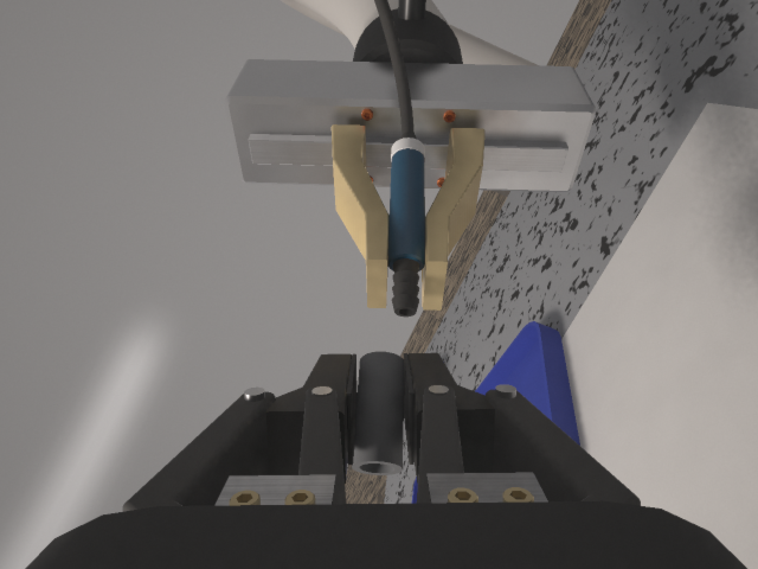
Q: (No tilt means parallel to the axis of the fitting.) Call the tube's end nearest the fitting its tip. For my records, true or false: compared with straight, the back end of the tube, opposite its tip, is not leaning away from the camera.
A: True

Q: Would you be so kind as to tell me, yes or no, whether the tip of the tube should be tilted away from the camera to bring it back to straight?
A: No

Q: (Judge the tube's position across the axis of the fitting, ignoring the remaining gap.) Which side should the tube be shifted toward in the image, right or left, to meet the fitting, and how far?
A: Right, 6.5 mm

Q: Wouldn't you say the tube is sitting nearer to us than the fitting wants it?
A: Yes

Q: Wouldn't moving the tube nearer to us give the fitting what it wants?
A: No
